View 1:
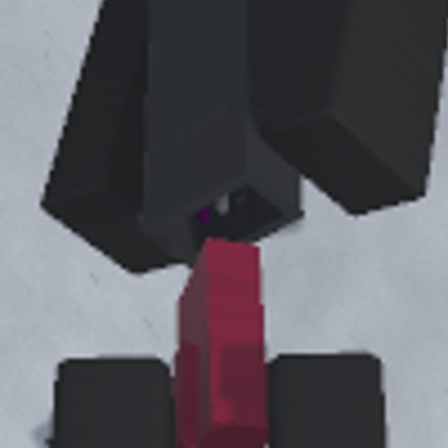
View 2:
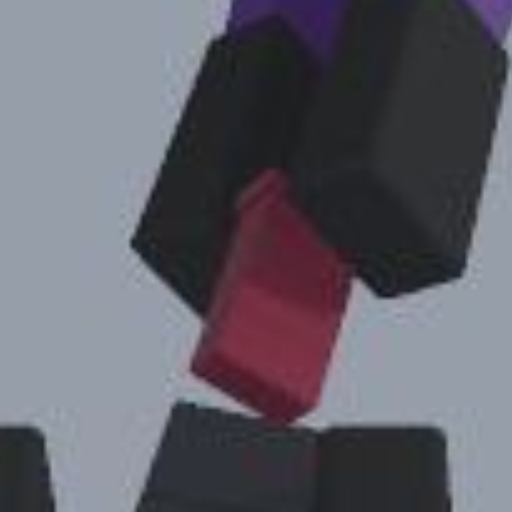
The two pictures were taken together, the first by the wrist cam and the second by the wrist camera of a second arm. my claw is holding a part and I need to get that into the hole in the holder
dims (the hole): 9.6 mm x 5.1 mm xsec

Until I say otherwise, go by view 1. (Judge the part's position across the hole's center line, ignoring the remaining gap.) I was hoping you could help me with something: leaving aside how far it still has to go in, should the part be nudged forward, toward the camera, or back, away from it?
forward

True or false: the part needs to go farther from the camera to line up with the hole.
False
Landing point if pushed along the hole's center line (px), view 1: (217, 234)
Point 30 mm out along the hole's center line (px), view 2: (342, 163)
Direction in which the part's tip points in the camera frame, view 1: [-0.05, -0.76, 0.65]

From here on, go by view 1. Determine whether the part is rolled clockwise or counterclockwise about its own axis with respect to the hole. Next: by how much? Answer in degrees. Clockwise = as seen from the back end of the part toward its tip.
34 deg counterclockwise

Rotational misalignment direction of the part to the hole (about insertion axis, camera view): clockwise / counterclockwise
counterclockwise
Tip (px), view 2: (251, 392)
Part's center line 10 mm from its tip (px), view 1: (221, 372)
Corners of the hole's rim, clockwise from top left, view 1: (159, 232), (247, 183), (286, 214), (198, 261)

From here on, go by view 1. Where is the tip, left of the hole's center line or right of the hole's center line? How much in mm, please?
0 mm

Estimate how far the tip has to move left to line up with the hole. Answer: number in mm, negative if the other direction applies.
0
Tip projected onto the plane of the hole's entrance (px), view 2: (237, 435)
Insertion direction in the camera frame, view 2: [-0.25, 0.75, -0.61]
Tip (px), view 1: (217, 272)
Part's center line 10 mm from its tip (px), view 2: (283, 290)
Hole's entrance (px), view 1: (222, 223)
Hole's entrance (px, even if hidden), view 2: (253, 445)

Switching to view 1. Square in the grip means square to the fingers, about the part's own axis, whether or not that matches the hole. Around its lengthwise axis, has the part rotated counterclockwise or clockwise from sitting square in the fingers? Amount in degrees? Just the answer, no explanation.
18 deg clockwise

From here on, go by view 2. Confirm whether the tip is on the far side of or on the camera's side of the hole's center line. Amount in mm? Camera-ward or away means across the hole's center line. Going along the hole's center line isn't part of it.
1 mm to the camera's side
